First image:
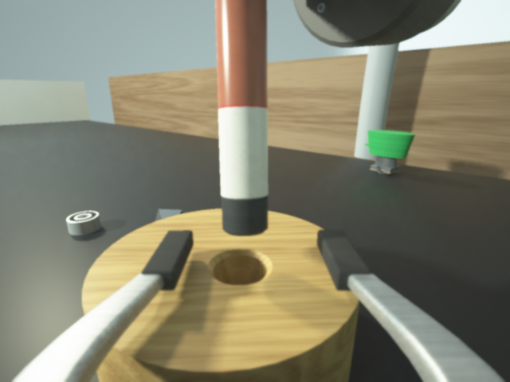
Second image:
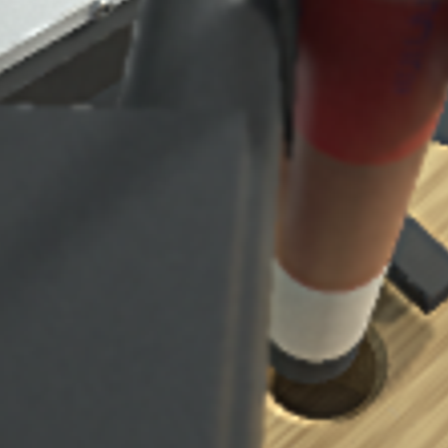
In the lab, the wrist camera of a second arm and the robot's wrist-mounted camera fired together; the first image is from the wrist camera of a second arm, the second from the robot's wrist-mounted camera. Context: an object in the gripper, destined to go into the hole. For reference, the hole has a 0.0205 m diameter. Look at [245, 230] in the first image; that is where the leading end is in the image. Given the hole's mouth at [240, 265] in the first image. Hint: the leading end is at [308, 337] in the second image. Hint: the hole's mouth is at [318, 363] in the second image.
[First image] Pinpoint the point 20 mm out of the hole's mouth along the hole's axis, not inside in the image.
[239, 216]

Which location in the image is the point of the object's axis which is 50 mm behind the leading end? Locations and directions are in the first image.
[242, 86]

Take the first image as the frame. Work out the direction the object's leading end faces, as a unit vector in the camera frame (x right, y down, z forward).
[0.02, 0.99, 0.16]

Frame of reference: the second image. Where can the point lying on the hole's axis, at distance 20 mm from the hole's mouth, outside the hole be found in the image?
[314, 314]

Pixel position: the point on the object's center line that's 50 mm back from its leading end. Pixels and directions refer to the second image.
[337, 211]

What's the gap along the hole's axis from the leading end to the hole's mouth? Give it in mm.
14.5 mm

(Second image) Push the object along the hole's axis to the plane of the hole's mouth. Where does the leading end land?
[311, 371]

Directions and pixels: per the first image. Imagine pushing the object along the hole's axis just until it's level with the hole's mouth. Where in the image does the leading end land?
[245, 264]

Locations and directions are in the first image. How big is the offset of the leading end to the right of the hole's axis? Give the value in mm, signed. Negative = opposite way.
2.0

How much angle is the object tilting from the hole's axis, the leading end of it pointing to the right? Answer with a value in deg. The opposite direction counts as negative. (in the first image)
1

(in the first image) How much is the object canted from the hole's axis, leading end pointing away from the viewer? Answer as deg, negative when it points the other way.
-9

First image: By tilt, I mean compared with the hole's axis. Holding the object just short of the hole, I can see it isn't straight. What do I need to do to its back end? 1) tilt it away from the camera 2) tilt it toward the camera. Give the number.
2

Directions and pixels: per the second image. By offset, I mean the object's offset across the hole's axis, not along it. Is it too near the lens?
Yes

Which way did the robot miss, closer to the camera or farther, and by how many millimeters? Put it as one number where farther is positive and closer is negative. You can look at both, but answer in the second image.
-1.6 mm
